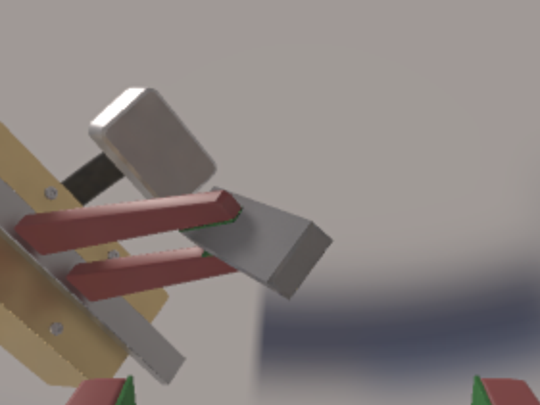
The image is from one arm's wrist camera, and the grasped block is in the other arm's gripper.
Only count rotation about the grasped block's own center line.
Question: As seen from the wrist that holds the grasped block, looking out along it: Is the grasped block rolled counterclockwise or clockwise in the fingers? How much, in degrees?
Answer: clockwise, 10°

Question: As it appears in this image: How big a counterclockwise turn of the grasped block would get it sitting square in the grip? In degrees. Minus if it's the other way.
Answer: -10

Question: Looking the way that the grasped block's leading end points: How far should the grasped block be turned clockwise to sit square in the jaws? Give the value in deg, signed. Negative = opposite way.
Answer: -10
